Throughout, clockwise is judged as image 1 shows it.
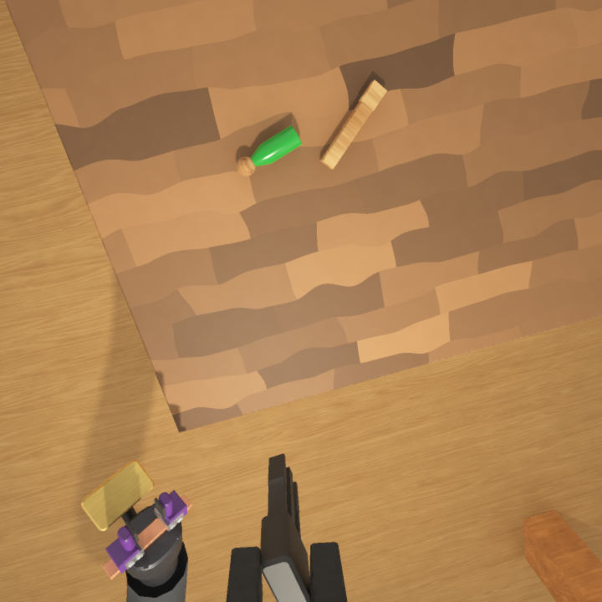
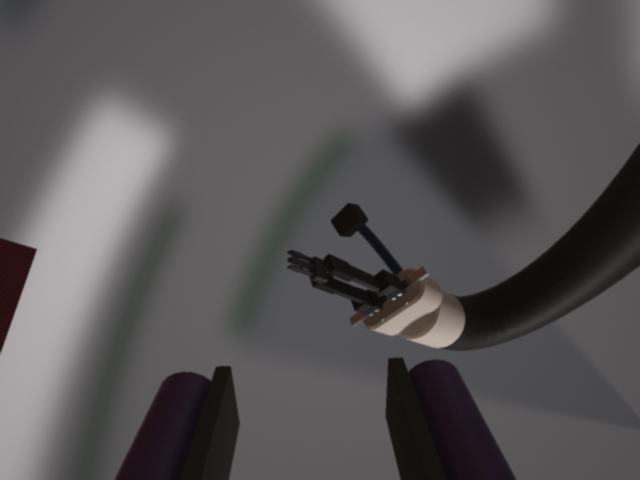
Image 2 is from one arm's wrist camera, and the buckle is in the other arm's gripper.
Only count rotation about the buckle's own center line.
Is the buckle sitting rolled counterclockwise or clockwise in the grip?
counterclockwise
